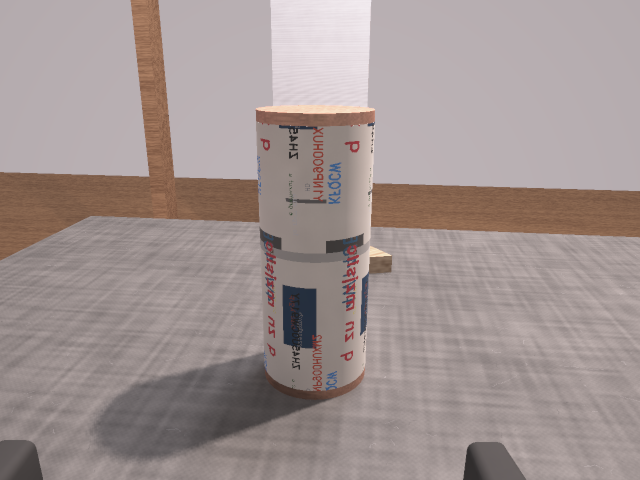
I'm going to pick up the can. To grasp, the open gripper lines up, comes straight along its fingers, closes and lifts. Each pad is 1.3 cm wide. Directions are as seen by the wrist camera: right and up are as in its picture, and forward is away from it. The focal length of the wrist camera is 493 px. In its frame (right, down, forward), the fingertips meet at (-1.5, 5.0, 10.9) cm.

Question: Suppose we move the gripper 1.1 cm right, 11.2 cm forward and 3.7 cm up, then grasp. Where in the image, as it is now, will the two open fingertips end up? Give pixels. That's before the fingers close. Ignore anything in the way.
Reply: (205, 266) and (415, 267)

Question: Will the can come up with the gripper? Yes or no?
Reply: No

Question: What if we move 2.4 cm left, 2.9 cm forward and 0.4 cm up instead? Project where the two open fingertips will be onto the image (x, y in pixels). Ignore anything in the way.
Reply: (11, 400) and (347, 401)

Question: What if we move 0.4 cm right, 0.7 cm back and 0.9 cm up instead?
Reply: (38, 435) and (492, 436)
